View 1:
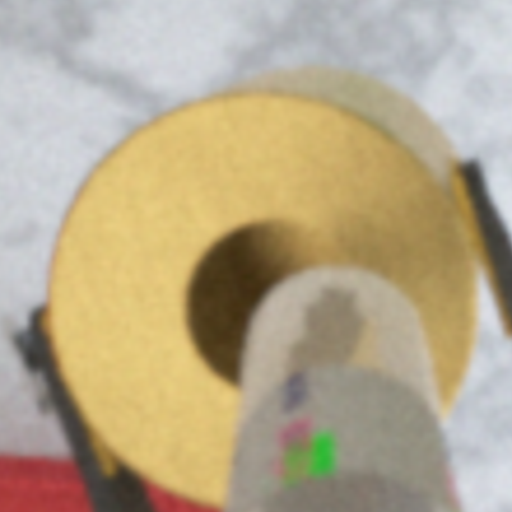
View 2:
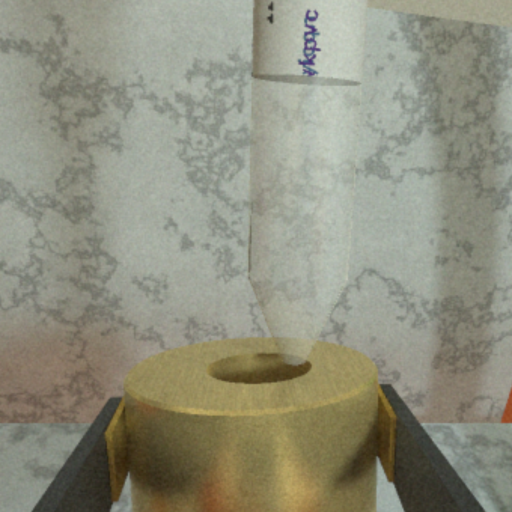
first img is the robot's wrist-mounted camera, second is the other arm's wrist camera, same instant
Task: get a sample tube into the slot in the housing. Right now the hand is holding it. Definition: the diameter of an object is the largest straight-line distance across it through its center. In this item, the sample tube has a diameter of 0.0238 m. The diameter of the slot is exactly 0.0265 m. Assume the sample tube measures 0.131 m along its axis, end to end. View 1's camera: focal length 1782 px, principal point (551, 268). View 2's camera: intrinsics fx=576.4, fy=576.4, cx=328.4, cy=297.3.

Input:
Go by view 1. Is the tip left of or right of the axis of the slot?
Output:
Right
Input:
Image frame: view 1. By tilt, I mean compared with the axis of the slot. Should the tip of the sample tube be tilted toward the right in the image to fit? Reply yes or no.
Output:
yes
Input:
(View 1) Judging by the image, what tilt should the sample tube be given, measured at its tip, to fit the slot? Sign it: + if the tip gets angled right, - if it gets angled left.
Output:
5°
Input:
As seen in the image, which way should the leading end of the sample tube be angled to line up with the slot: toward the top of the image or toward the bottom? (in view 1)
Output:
bottom
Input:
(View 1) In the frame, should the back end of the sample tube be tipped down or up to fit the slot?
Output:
up
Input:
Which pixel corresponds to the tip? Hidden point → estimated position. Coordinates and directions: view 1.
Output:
(334, 310)
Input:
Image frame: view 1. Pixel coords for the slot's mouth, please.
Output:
(274, 309)
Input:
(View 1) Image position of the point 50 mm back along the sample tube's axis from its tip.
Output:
(339, 423)
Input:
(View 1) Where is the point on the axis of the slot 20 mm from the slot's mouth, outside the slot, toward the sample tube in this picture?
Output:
(258, 335)
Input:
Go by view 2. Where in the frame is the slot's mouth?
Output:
(259, 367)
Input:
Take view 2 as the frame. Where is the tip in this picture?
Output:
(293, 360)
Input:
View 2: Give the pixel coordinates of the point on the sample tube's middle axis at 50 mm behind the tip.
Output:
(303, 154)
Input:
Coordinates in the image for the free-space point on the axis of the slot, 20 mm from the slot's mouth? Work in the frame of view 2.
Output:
(257, 288)
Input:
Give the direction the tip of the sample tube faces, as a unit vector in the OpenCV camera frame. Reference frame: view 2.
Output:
[-0.06, 0.96, 0.28]
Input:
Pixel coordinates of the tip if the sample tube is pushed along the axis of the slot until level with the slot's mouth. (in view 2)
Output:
(293, 368)
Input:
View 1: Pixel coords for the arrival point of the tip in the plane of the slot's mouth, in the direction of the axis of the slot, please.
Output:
(335, 308)
